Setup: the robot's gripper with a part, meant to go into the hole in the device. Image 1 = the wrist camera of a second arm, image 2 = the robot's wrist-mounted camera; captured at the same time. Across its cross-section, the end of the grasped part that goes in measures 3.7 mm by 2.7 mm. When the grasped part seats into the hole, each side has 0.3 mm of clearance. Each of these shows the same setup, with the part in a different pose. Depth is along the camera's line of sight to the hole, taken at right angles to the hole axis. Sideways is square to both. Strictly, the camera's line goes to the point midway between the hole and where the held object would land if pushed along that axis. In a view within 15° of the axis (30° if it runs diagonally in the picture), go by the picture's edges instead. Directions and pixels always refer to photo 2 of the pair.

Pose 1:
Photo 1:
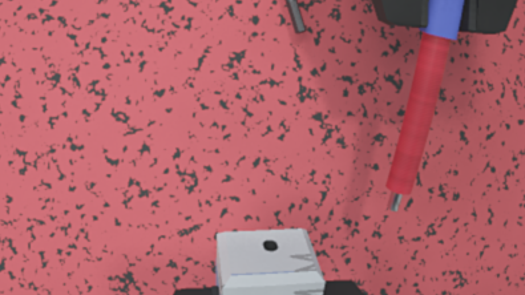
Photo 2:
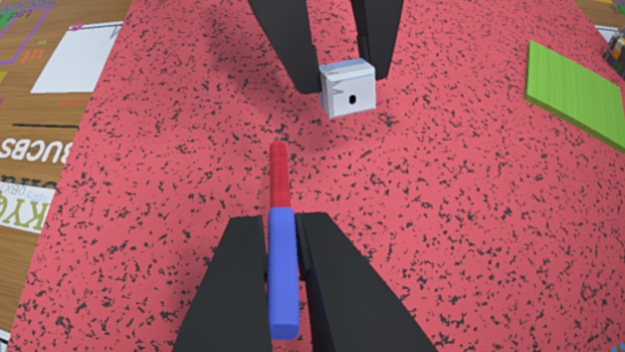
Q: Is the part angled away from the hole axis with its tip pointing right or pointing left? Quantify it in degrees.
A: Right, 7 deg
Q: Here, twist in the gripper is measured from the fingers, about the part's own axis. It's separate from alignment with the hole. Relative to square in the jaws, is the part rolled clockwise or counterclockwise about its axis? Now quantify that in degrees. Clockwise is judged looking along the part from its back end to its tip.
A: 0 deg
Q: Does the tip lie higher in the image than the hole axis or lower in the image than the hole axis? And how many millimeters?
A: Lower, 17.4 mm
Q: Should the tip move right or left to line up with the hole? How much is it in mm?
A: Right, 29.4 mm
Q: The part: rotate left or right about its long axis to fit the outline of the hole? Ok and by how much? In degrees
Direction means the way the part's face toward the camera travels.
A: Left, 10 deg
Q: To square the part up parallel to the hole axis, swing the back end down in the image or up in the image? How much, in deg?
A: Up, 6 deg

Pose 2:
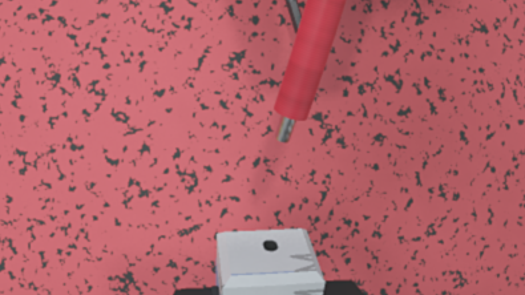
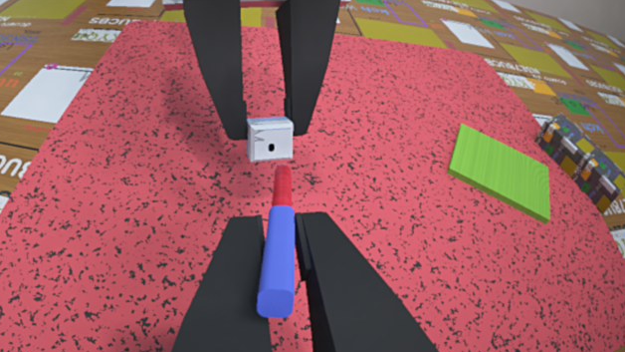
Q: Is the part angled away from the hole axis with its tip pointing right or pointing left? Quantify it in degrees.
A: Right, 15 deg
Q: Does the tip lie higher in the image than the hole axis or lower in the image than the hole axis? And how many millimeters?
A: Lower, 0.8 mm
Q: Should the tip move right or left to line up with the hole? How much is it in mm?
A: Right, 0.6 mm
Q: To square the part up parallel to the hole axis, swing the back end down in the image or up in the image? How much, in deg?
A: Up, 1 deg

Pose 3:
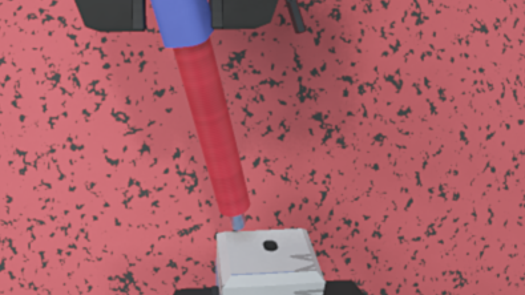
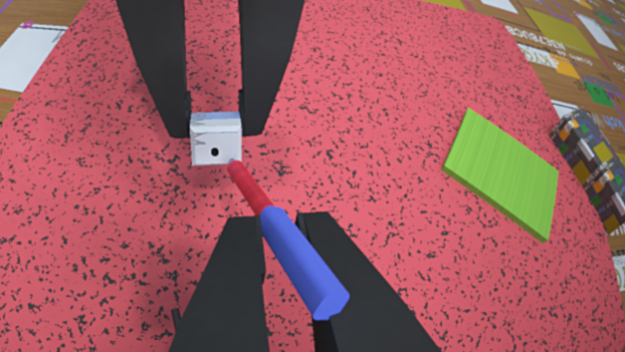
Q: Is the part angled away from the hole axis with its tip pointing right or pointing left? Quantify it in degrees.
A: Left, 14 deg
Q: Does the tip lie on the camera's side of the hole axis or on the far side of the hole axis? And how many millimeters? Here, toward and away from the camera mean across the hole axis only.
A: Far side, 2.8 mm
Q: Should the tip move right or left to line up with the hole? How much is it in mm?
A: Left, 6.5 mm
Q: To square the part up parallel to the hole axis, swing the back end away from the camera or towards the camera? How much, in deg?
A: Away, 5 deg

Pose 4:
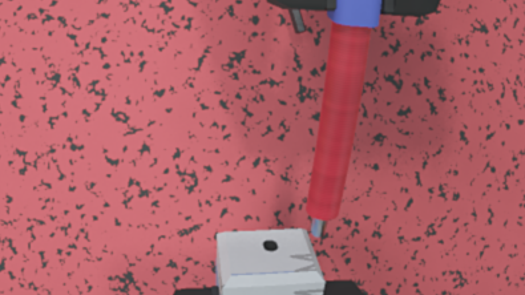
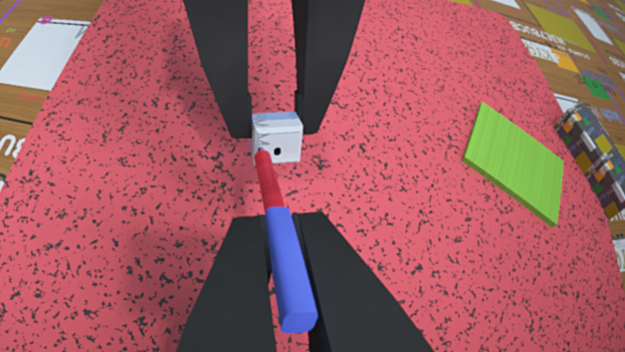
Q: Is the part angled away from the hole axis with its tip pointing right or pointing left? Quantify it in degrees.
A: Right, 1 deg
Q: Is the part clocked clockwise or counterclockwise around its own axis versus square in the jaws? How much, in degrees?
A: Clockwise, 4 deg
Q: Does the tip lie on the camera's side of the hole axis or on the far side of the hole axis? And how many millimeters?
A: Camera's side, 7.4 mm
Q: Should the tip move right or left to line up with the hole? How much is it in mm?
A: Right, 6.4 mm
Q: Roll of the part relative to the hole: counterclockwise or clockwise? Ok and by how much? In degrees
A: Clockwise, 4 deg
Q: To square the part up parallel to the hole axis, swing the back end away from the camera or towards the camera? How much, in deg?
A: Away, 3 deg

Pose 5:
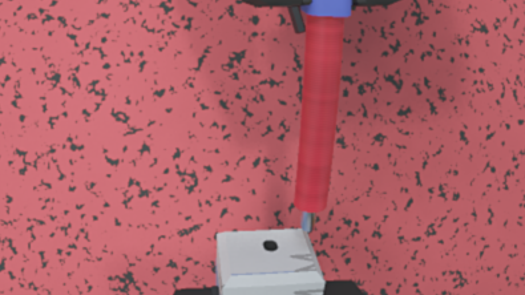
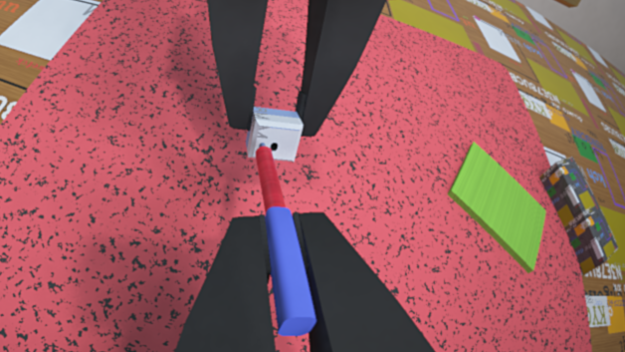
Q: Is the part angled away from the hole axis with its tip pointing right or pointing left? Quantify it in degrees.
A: Right, 1 deg
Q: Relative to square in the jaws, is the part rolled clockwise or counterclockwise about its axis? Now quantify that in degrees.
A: Clockwise, 10 deg
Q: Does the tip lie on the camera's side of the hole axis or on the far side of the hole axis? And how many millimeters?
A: Camera's side, 5.7 mm
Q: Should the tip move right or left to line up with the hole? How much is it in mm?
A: Right, 4.7 mm
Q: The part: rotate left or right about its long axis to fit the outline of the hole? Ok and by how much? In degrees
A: Left, 1 deg
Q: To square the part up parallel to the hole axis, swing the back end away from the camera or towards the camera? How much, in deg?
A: Towards, 2 deg
